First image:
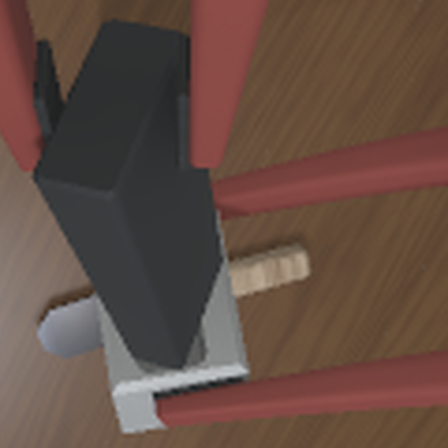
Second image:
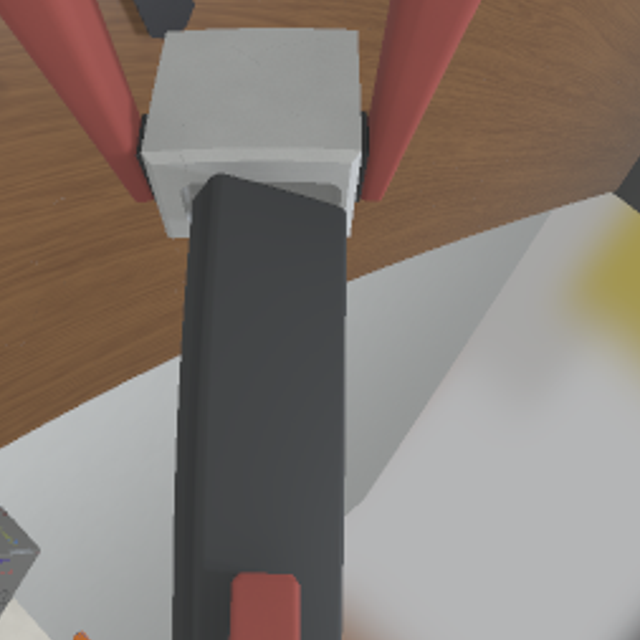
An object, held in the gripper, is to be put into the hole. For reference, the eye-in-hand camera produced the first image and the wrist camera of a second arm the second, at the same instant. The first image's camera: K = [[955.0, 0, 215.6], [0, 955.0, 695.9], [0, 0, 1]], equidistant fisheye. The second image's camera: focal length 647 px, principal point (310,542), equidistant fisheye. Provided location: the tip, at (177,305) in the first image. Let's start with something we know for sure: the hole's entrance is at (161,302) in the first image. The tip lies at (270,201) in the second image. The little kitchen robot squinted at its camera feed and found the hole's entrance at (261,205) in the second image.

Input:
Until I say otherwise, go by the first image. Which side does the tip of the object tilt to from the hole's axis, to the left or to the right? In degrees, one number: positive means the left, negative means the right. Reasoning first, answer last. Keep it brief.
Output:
Tip at (177,305)
50 mm back along its center line: (153,232)
If it were straight, that would be at (175,228)
The difference has a component of 22.3 px to the left
At about 4.54 px/mm, that's 22.3 / 4.54 = 4.9 mm
Its back end leans asin(4.9 / 50) = 6° that way, so its tip points to the right
Answer: -6
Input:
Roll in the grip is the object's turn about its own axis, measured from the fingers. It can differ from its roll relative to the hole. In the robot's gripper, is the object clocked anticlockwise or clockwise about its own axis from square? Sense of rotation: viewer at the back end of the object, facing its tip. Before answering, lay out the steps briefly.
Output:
Across its tip, its midline runs from (153,299) to (201,312)
Square in the fingers, that would run from (151,306) to (202,305)
So it's rolled about 19° clockwise
Answer: clockwise
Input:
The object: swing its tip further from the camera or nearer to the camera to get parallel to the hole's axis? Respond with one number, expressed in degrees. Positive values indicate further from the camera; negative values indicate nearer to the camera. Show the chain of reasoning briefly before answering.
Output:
Tip at (177,305)
50 mm back along its center line: (153,232)
If it were straight, that would be at (175,228)
The difference has a component of 2.3 px nearer to the camera
At about 3.94 px/mm, that's 2.3 / 3.94 = 0.6 mm
Its back end leans asin(0.6 / 50) = 1° that way, so its tip points further from the camera
Answer: -1
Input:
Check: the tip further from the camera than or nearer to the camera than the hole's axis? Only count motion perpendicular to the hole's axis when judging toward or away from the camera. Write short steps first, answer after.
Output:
The first image: tip at (177,305), hole at (161,302)
The second image: tip at (270,201), hole at (261,205)
Let g be the gap along the axis, d the offset away from the first image's camera, and s the offset to the right in the first image
s ≈ 4.2 mm
In the first image it looks -1.2 mm out along the axis: 0.36 g + 0.93 d - 0.02 s = -1.2
In the second image it looks -0.9 mm out along the axis: 0.81 g - 0.02 d - 0.59 s = -0.9
Solving: g = 1.9 mm, d = -1.9 mm
Answer: nearer
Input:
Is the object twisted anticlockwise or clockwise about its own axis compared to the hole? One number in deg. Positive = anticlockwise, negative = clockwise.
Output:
-29
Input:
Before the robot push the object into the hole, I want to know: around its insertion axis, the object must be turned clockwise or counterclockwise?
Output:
Counterclockwise
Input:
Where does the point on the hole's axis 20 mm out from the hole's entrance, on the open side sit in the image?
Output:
(159,275)
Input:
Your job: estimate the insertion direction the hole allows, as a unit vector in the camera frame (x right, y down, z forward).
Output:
[-0.03, -0.05, 1.00]
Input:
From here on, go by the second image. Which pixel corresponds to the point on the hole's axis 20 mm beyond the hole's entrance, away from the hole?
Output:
(257,270)
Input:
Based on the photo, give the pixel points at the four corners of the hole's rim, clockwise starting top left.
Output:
(178,184), (343,183), (338,227), (189,227)
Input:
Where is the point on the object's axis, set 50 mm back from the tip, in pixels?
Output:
(263,394)
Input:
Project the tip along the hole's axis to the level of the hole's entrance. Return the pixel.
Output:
(270,196)
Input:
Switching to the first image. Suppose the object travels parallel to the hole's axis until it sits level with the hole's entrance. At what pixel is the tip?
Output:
(177,308)
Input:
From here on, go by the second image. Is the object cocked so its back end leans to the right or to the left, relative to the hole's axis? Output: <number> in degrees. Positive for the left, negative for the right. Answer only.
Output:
0
